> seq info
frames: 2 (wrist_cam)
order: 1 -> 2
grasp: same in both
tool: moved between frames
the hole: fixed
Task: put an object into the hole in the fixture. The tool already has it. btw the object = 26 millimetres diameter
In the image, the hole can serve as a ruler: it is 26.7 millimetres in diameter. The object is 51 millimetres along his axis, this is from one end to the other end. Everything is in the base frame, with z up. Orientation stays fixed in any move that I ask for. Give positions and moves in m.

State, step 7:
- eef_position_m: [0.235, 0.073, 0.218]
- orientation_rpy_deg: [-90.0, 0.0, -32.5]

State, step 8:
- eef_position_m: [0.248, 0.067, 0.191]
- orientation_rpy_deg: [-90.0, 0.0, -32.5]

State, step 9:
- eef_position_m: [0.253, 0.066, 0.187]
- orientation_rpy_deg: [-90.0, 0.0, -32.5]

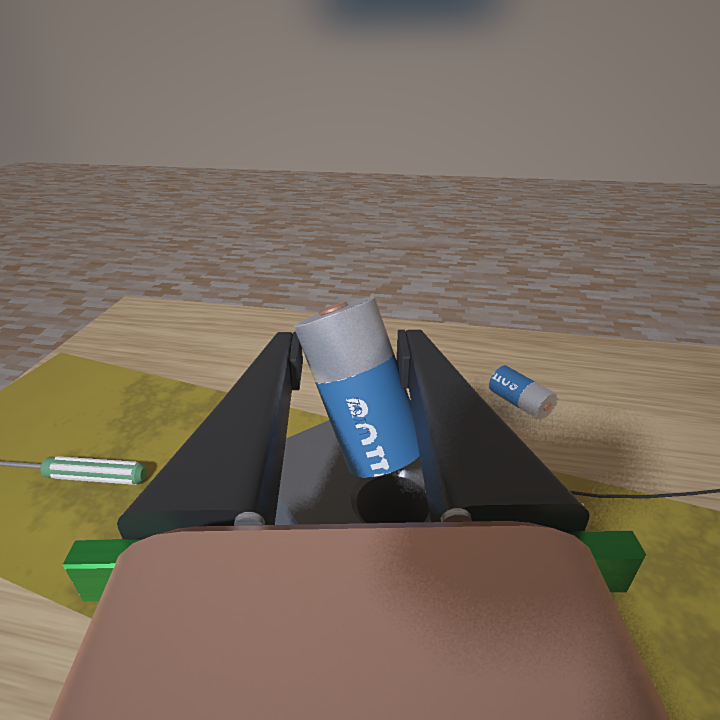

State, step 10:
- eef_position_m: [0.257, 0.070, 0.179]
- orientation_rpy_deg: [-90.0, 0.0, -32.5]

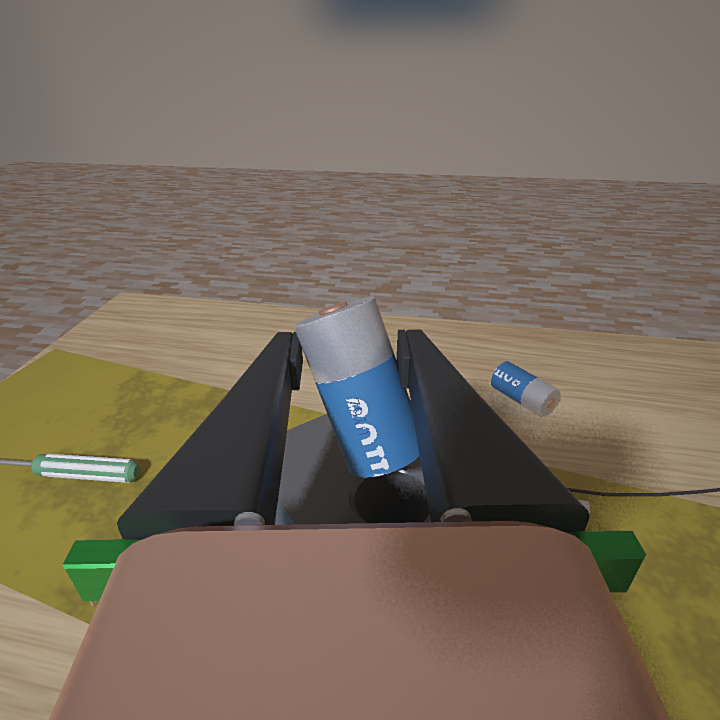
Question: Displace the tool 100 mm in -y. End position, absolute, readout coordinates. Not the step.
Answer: [0.257, -0.030, 0.179]
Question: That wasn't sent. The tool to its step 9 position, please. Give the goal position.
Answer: [0.253, 0.066, 0.187]
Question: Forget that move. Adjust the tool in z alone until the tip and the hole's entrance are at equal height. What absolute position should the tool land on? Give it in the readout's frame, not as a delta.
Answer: [0.257, 0.070, 0.161]
